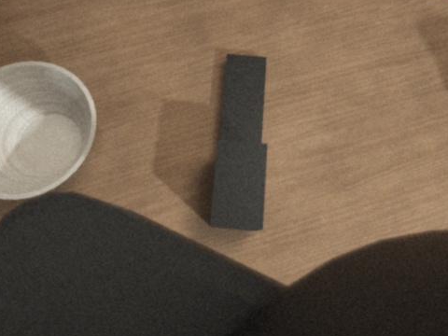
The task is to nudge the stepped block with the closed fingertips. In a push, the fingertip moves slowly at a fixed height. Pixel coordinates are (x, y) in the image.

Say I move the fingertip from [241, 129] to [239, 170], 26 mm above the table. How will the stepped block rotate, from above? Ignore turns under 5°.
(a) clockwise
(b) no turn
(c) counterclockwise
b
